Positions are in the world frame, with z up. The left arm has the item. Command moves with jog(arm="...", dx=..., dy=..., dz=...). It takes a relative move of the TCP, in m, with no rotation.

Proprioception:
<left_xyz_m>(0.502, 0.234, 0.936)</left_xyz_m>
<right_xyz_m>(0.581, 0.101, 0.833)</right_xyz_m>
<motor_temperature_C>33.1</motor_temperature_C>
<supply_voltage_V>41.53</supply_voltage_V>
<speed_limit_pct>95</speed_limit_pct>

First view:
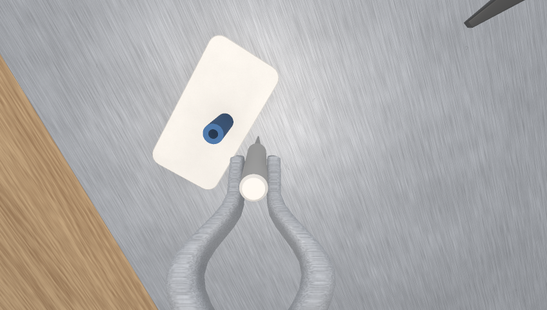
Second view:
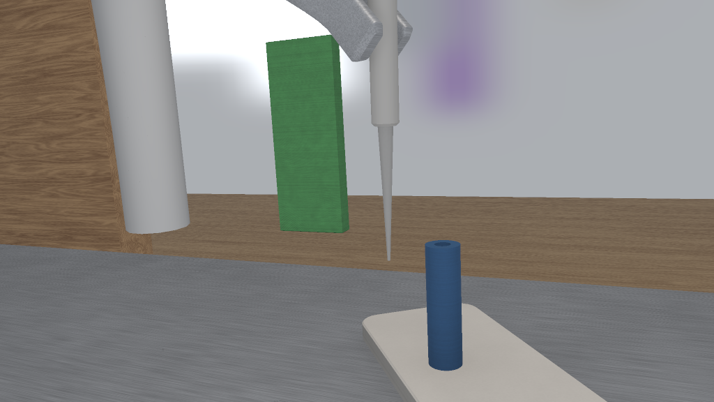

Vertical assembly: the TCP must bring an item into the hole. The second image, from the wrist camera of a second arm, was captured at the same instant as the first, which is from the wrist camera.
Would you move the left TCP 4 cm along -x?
jog(arm="left", dx=-0.040, dy=0.000, dz=0.000)
